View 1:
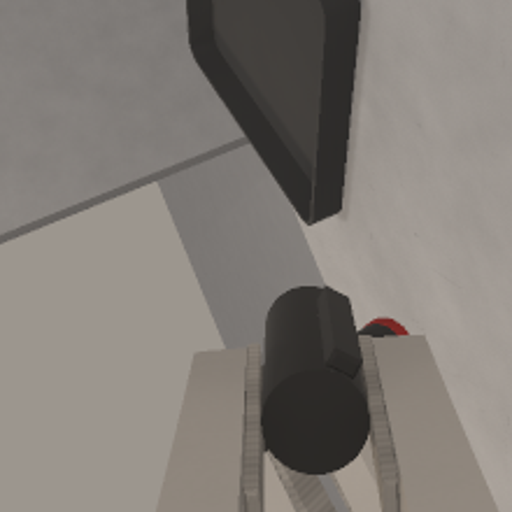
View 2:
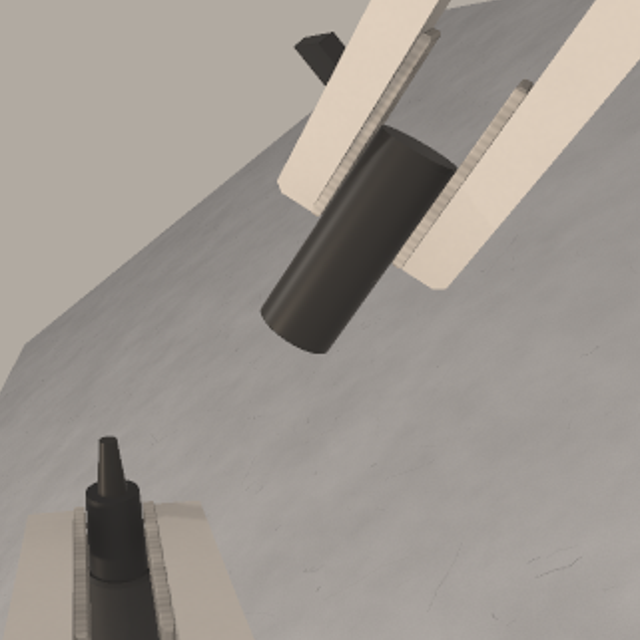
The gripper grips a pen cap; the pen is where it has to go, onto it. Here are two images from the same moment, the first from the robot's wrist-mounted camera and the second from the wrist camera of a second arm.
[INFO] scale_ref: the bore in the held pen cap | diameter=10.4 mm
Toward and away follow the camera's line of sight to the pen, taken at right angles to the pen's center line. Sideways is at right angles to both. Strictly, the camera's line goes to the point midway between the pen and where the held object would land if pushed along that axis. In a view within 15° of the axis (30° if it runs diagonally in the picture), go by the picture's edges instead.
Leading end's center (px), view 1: (307, 326)
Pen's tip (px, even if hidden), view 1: (249, 452)
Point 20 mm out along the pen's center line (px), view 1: (176, 508)
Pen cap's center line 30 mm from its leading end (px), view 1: (314, 404)
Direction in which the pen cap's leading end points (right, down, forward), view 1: [0.00, -0.10, 1.00]
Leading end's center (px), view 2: (293, 330)
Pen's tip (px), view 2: (107, 439)
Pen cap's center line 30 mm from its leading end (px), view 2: (399, 176)
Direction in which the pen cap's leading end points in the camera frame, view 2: [-0.44, 0.80, 0.41]
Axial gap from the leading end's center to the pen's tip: 9.8 mm
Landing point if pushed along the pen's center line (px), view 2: (295, 385)
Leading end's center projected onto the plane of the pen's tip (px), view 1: (340, 305)
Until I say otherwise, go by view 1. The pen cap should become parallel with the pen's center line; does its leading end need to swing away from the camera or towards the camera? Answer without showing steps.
Towards
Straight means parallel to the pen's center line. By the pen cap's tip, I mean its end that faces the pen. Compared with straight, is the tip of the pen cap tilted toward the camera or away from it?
The tip is tilted 29° away from the camera.
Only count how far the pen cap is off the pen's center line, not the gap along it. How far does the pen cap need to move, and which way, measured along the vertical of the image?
10.6 mm toward the bottom
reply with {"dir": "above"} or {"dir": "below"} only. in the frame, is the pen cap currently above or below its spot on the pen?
{"dir": "above"}
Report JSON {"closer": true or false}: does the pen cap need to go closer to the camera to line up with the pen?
{"closer": false}
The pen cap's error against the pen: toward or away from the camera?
Toward
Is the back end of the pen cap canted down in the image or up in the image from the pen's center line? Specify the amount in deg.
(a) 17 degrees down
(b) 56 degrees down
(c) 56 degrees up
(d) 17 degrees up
a
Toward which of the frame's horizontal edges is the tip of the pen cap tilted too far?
Toward the top edge
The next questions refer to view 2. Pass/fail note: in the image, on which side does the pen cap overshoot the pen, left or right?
Right
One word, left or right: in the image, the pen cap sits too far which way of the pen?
right
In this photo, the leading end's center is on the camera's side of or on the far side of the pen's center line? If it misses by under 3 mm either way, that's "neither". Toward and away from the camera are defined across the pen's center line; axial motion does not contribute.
Far side
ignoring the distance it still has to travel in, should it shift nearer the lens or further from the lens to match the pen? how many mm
nearer the lens, 19.6 mm
